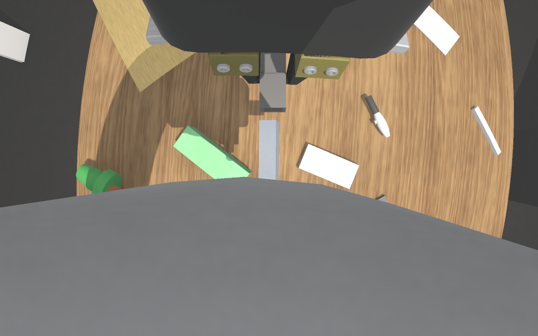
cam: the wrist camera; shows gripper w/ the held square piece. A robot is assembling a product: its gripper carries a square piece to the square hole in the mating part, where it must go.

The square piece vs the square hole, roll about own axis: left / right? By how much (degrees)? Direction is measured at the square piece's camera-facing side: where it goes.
Unclear from this view: somewhere between 31° left and 2° left. I'd look again from closer, or from another side.
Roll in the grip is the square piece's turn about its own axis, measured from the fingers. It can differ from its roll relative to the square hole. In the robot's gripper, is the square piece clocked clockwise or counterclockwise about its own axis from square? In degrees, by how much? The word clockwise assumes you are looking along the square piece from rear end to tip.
Unclear from this view: somewhere between 7° counterclockwise and 36° counterclockwise. A closer look or another angle would help.
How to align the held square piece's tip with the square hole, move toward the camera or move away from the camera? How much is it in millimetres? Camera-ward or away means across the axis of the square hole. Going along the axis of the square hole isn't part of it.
Can't tell exactly from this view: probably between 7 mm toward and 5 mm away. I'd look again from closer, or from another side.
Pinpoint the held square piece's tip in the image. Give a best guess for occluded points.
(269, 121)
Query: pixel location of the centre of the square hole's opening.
(272, 109)
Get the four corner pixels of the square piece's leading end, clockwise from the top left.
(259, 120), (276, 119), (279, 122), (263, 122)
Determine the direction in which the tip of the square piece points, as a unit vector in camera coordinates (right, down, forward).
[0.01, -1.00, 0.00]
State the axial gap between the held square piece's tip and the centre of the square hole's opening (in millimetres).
6 mm
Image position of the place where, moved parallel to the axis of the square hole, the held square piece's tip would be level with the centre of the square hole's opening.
(269, 109)
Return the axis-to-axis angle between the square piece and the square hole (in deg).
0°
